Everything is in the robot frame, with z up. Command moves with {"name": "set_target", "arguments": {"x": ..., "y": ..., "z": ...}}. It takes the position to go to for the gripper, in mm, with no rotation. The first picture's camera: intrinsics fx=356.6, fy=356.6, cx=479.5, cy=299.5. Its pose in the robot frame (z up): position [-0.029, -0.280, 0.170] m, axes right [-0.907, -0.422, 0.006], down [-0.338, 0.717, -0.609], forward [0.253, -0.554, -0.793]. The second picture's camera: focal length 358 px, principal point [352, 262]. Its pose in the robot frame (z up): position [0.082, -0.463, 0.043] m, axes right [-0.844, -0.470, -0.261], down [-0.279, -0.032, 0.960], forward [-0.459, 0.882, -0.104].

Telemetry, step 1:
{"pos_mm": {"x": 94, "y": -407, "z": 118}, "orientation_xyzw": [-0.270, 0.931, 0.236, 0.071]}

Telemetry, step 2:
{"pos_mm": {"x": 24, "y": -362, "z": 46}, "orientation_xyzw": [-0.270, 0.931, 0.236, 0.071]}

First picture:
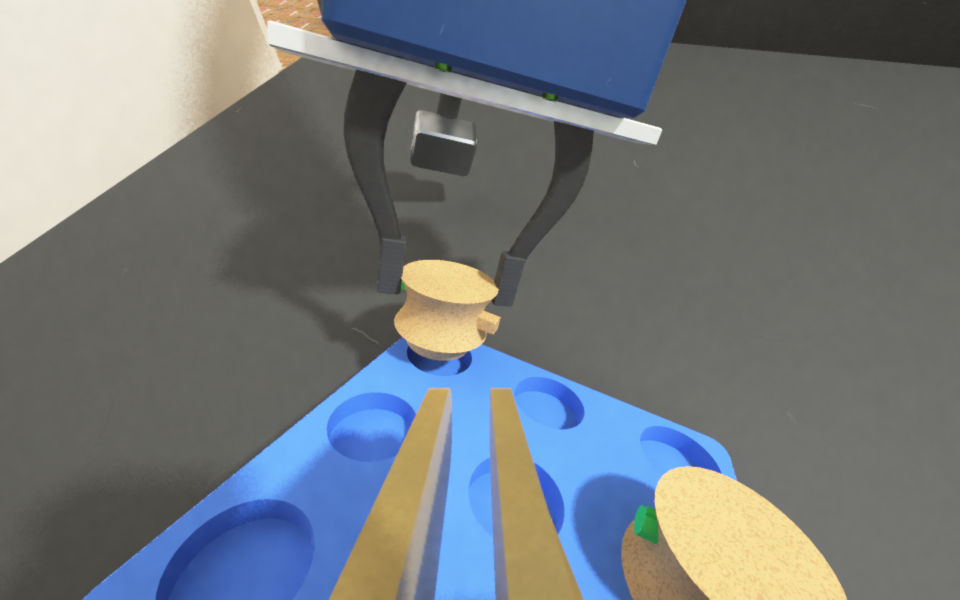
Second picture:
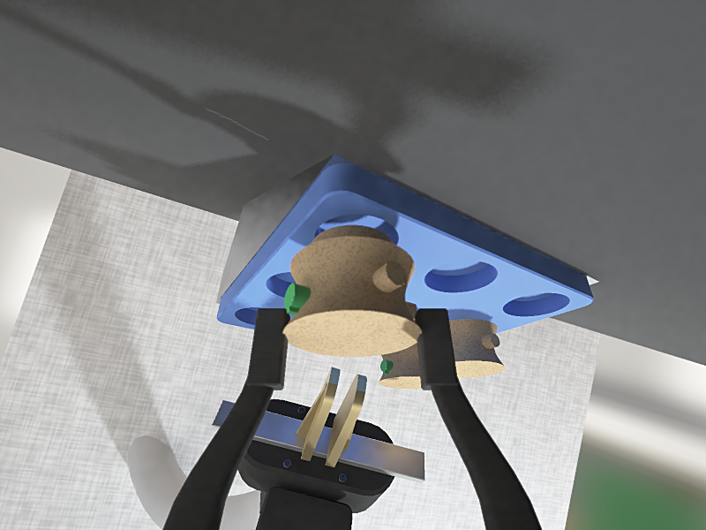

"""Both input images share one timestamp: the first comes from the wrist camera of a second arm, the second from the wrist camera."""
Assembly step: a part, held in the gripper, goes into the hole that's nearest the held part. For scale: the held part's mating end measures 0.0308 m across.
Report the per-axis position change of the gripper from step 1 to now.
{"x": -70, "y": 45, "z": -72}

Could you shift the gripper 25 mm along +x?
{"name": "set_target", "arguments": {"x": 49, "y": -362, "z": 46}}

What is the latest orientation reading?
[-0.270, 0.931, 0.236, 0.071]

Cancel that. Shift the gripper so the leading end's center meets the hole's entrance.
{"name": "set_target", "arguments": {"x": 22, "y": -358, "z": 42}}
